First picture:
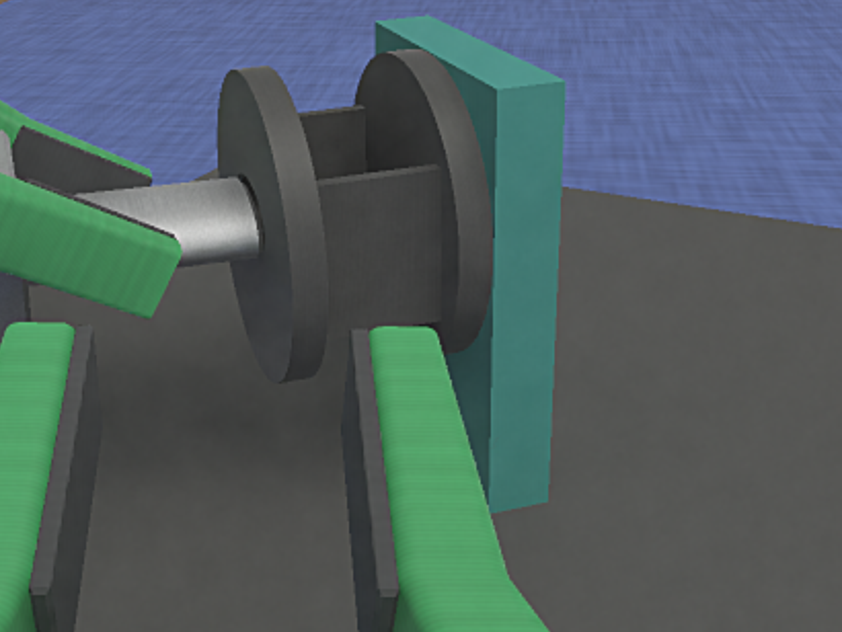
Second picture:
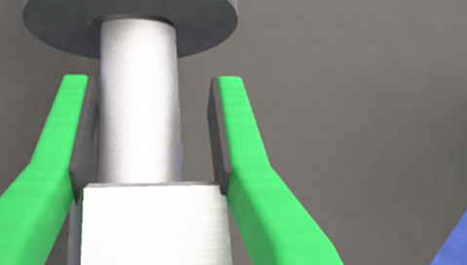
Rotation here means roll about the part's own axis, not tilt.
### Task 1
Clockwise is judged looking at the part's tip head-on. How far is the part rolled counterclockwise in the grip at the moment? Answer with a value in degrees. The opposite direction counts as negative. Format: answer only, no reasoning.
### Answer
+16
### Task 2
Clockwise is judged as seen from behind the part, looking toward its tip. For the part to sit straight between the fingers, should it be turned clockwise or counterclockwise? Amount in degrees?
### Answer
counterclockwise, 16°
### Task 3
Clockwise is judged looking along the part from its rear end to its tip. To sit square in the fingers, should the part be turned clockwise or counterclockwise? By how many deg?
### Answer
counterclockwise, 16°
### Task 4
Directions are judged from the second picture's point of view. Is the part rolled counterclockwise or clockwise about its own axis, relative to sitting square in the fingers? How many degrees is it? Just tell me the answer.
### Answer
clockwise, 16°
